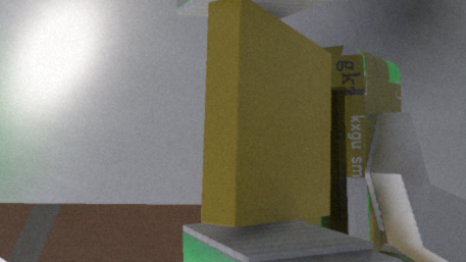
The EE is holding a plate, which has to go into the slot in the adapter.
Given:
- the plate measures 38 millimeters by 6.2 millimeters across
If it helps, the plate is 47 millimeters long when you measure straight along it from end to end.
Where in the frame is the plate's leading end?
[317, 133]
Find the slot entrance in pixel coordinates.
[332, 160]
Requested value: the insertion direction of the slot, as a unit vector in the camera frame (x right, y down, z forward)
[0.64, -0.01, 0.77]
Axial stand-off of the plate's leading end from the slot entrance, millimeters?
14.0 mm
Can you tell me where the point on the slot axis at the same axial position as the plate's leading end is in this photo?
[315, 164]
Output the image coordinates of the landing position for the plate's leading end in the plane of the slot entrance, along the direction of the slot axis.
[333, 131]
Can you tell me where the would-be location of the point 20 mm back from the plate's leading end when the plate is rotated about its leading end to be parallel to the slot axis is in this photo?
[286, 136]
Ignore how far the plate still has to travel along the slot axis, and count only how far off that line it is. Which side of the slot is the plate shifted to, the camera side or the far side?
The camera side, 2.1 mm.
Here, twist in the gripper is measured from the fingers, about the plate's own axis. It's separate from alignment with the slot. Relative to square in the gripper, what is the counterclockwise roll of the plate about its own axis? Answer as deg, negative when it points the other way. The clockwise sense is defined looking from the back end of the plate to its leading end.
0
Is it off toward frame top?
Yes
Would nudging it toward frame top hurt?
Yes
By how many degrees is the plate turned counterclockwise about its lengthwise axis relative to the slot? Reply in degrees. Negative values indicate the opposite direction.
0
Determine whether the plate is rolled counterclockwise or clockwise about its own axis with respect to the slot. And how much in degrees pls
0°
